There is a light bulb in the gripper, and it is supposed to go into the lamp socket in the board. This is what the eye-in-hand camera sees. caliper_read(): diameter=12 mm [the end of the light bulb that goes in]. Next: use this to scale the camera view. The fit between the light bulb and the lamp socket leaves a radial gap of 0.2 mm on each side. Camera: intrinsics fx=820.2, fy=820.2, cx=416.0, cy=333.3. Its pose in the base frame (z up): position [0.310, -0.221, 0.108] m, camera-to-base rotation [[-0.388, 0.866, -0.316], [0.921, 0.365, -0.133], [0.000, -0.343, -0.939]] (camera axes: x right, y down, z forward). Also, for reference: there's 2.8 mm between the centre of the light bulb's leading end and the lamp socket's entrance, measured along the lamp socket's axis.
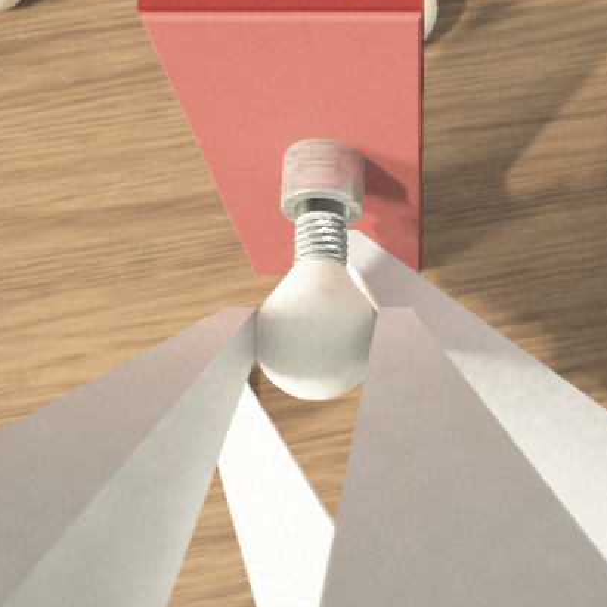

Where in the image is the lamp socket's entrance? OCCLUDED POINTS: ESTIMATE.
(322, 211)
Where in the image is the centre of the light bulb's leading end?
(322, 222)
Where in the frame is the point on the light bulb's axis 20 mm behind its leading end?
(318, 304)
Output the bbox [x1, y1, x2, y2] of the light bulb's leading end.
[296, 210, 347, 233]
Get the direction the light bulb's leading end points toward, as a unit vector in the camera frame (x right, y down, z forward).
[0.00, -0.94, 0.34]
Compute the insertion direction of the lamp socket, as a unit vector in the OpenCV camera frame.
[0.00, -0.94, 0.34]
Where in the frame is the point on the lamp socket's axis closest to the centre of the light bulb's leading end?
(321, 222)
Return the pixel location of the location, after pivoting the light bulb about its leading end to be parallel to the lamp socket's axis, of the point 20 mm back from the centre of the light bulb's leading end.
(318, 304)
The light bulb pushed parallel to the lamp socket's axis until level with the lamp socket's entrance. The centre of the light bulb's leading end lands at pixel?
(322, 211)
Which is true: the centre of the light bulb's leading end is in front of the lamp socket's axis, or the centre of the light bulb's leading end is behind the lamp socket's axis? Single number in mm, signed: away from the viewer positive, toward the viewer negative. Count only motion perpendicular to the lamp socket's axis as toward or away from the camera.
+0.1
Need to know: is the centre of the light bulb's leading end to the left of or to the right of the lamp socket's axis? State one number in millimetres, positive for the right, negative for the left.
+0.2
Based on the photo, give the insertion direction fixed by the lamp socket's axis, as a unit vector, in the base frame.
[-0.92, -0.39, 0.00]
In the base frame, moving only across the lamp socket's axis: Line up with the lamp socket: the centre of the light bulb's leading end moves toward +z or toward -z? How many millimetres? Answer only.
0.1 mm +z
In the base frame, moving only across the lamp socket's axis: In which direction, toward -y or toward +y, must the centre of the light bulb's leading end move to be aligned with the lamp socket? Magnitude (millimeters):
0.1 mm -y
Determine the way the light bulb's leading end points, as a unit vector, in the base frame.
[-0.92, -0.39, 0.00]
